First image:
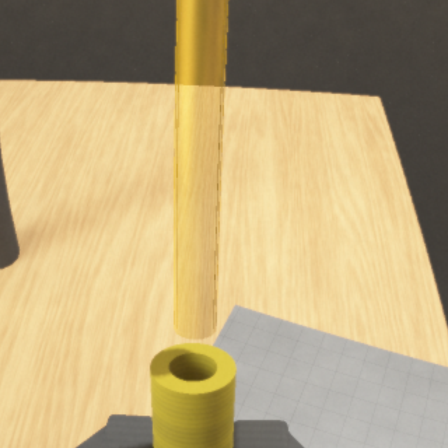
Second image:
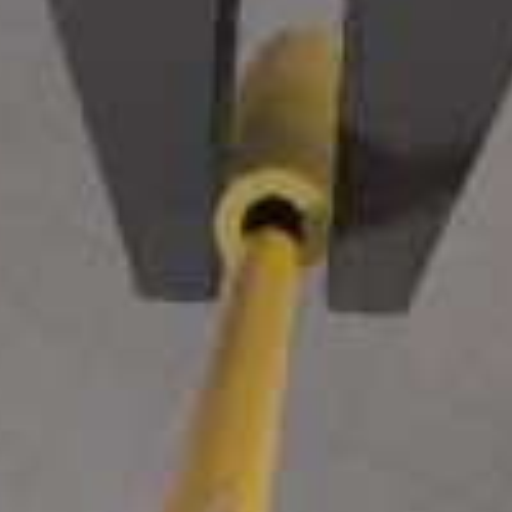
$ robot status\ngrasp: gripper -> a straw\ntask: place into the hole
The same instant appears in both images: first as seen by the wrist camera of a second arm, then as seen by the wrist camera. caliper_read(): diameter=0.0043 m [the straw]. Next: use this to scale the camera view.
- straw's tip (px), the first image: [195, 327]
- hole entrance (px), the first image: [193, 366]
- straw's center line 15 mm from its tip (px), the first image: [197, 188]
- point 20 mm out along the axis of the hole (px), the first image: [195, 180]
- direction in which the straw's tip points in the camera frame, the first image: [-0.05, 0.93, 0.36]
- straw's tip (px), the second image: [269, 257]
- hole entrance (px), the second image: [273, 227]
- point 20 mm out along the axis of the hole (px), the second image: [264, 268]
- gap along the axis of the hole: 3.7 mm
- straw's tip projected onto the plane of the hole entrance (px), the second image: [270, 249]
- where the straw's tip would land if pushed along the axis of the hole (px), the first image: [194, 357]

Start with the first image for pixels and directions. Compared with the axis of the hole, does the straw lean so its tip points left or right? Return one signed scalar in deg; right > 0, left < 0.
0

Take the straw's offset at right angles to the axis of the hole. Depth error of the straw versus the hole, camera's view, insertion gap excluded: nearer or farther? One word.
farther
